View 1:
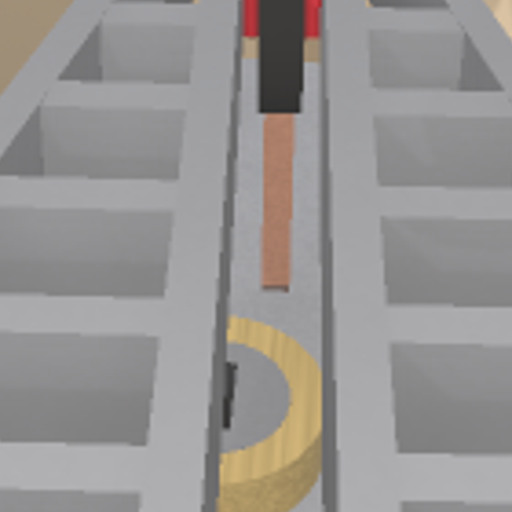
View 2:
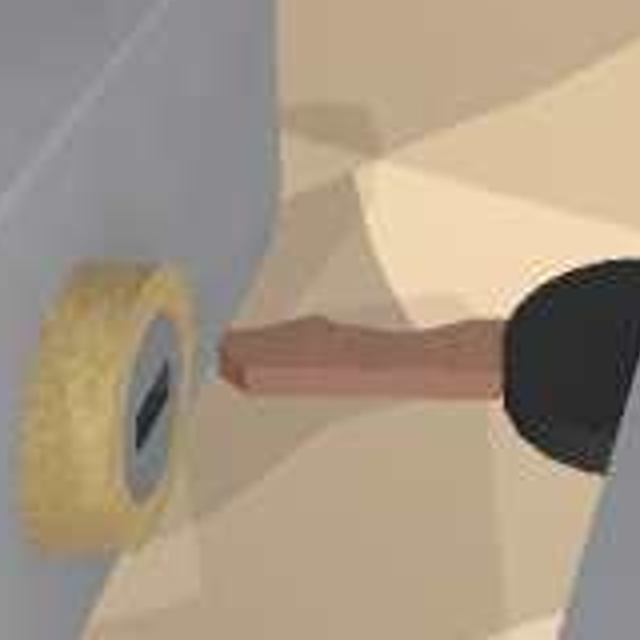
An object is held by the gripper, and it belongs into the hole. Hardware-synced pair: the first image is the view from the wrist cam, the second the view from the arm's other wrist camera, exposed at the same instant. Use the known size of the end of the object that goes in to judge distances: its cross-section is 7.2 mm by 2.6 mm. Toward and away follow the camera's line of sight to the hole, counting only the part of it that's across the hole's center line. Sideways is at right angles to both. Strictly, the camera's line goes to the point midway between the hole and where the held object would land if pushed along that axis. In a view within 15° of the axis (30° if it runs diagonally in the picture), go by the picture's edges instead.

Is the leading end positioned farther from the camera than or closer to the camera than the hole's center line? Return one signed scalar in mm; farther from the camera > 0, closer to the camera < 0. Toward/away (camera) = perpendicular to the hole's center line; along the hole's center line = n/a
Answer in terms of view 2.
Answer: 13.6
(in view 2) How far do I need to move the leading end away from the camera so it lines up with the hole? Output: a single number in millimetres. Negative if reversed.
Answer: -13.6
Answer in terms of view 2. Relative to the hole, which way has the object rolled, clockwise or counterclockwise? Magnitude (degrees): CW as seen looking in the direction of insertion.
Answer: 3° counterclockwise
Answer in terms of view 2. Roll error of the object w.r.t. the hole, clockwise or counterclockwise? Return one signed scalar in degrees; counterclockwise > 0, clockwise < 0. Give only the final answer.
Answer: 3
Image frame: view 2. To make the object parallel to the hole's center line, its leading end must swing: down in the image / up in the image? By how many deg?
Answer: 1° up
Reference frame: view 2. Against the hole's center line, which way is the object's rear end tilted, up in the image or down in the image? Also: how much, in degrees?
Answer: 1° up
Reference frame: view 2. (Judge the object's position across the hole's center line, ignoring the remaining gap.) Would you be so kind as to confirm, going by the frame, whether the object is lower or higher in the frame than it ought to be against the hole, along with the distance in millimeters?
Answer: Higher, 3.9 mm
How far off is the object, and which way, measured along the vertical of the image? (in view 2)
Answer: 3.9 mm toward the top
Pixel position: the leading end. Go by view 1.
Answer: (275, 283)
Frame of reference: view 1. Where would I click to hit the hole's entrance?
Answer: (215, 394)
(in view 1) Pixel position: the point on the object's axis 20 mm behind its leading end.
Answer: (279, 110)
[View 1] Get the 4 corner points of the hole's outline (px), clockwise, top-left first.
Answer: (201, 360), (237, 363), (229, 430), (191, 427)
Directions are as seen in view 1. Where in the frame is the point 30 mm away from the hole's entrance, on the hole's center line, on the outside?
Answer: (221, 117)
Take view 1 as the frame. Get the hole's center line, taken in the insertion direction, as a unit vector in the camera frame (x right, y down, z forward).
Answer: [-0.03, 0.86, 0.50]
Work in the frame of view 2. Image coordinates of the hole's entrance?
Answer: (153, 405)
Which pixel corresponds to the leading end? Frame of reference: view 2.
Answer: (221, 352)
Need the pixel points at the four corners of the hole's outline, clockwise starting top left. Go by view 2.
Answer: (168, 354), (170, 392), (136, 459), (134, 418)
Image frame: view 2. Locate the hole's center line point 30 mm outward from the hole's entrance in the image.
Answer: (563, 419)
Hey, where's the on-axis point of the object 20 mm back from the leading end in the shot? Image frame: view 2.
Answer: (468, 356)
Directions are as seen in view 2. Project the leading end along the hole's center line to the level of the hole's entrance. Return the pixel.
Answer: (208, 352)
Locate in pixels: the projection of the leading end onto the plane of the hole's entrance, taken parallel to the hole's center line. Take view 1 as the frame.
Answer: (275, 292)
